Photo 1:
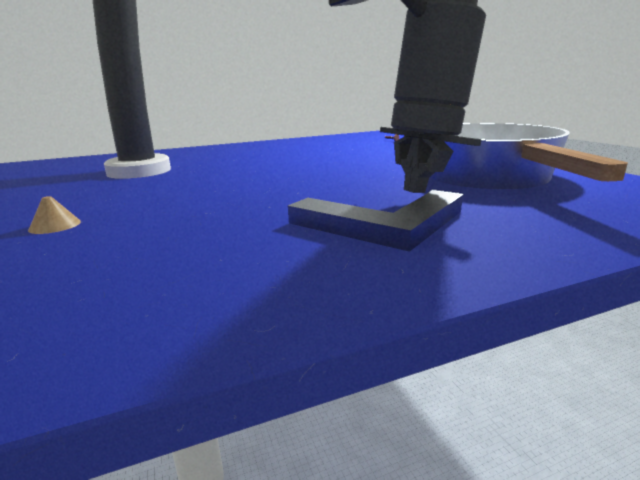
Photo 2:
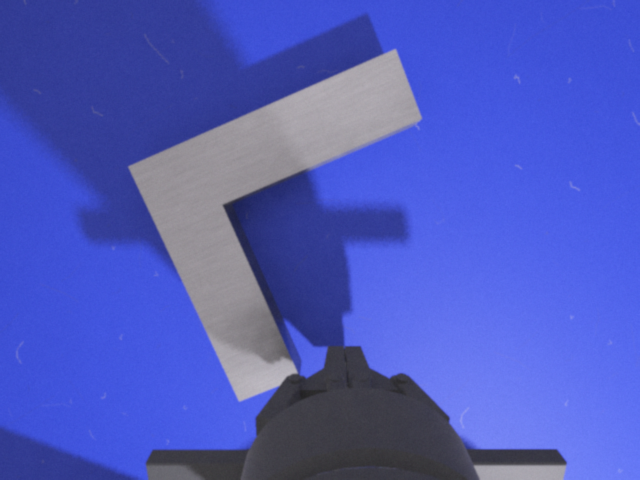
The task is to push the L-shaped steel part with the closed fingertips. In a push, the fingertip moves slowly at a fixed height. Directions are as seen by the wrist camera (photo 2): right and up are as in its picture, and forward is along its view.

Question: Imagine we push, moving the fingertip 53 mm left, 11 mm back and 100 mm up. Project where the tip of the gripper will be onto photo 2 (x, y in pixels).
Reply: [219, 135]

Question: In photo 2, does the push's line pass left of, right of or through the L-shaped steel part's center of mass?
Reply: Through it

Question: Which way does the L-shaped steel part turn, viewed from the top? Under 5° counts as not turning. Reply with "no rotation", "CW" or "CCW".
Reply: no rotation
